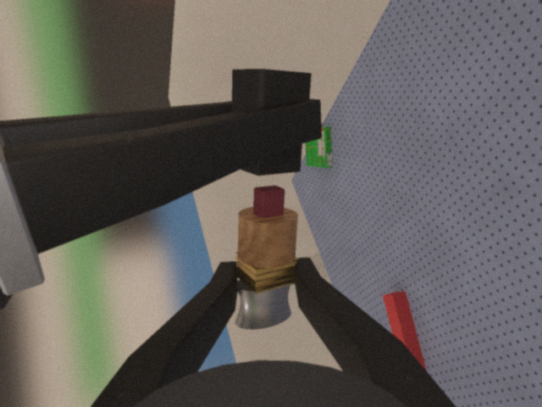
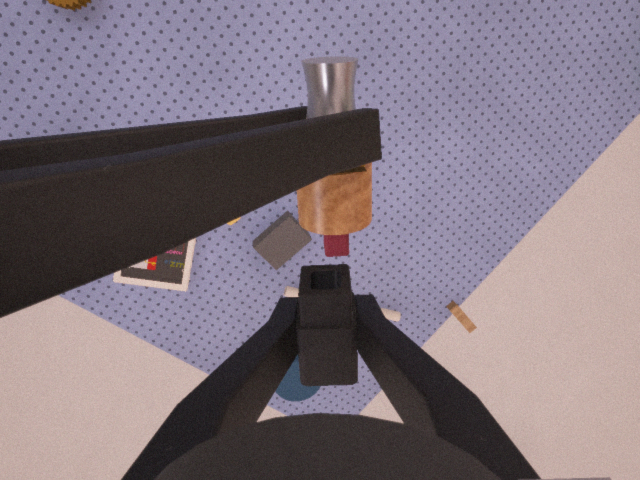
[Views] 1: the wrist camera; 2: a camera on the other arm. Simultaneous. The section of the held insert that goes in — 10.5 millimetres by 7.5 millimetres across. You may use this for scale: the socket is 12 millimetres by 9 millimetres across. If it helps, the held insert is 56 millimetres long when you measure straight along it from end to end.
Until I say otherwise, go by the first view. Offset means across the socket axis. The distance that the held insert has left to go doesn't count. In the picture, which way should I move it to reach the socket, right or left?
left
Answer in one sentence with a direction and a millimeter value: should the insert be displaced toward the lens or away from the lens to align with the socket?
It should be displaced 5 mm toward the lens.
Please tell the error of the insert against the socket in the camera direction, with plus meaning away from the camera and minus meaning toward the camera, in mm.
+5 mm
